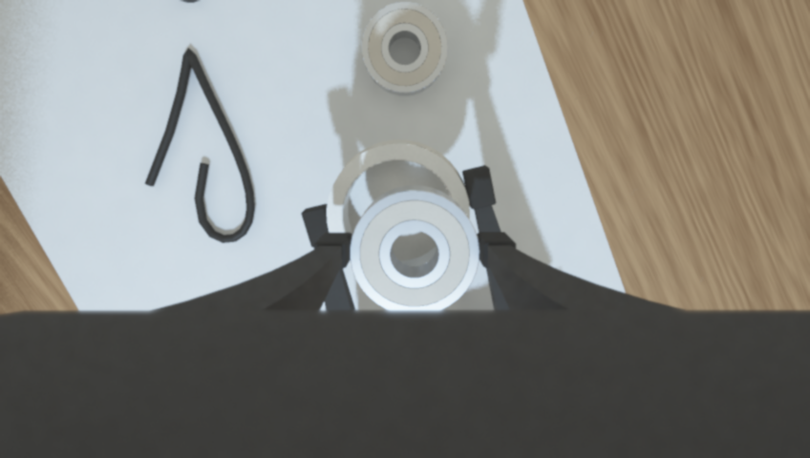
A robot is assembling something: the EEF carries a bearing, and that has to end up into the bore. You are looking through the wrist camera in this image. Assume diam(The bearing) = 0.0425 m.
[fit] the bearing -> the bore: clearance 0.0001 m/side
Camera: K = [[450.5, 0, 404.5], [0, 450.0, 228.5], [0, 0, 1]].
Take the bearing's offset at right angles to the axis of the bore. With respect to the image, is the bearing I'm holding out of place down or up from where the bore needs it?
down
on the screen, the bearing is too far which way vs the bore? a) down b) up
a
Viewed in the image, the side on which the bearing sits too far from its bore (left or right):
Right
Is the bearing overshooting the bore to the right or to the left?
right
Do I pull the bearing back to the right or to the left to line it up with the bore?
left
